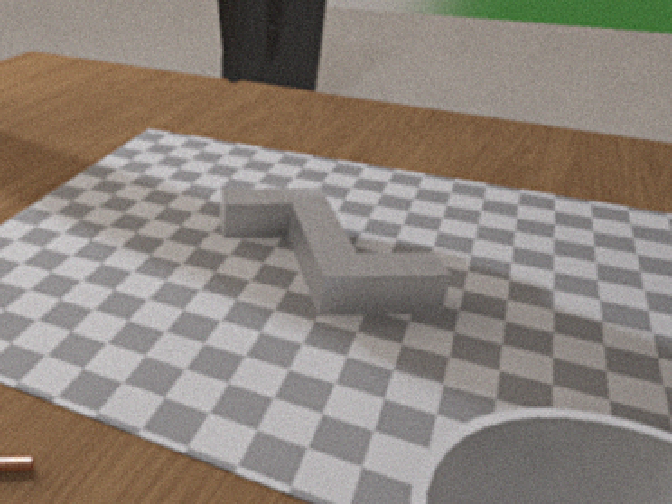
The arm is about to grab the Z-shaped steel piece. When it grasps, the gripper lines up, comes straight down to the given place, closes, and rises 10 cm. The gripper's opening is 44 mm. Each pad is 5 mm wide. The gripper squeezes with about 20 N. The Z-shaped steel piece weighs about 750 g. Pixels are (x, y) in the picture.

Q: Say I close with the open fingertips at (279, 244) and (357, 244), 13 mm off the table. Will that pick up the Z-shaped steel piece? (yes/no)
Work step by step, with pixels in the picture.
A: Way in: clear.
The fingers overlap it by 11 mm from their tips.
Width at the pads: 22 mm
Once gripped, the pads press on it head-on.
Weight: about 750 g
Center of mass: (319, 244), 1 mm horizontally from the middle of where it's gripped
The pads can hold that.
Answer: yes
